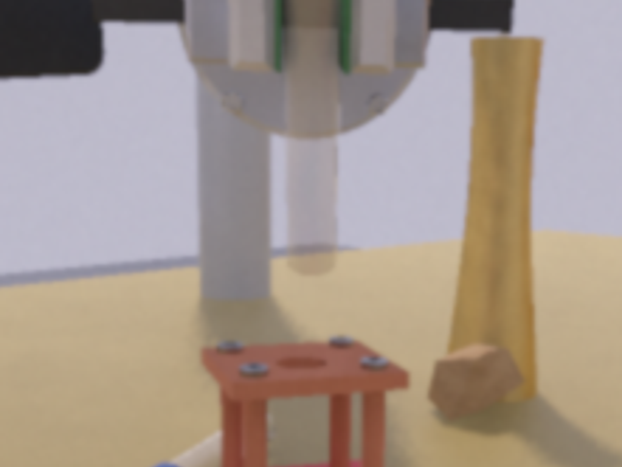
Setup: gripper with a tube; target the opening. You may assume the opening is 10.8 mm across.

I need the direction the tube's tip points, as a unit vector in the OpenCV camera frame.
[-0.04, 0.81, 0.58]
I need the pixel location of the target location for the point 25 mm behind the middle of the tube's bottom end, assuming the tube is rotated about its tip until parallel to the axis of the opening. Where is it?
(311, 140)
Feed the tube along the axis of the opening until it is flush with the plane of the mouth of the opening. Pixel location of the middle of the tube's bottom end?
(311, 360)
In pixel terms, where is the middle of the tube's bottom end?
(311, 265)
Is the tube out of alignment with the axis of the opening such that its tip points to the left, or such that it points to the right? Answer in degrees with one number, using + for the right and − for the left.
0.0
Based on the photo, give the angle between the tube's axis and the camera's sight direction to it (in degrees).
62.2
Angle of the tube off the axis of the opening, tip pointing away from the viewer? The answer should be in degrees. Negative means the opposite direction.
20.3
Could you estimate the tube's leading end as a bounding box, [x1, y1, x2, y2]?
[289, 255, 333, 275]
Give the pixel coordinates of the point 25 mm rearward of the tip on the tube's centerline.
(311, 149)
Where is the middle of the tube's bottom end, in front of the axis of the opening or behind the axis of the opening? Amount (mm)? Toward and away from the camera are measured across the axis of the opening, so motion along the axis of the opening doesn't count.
Unclear from this view: somewhere between 1 mm in front and 11 mm behind. A closer look or another angle would help.
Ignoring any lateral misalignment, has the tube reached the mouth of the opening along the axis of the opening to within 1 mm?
no
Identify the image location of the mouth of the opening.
(301, 363)
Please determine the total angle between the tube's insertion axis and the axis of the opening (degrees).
20.3
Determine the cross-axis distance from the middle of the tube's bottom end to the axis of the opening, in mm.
3
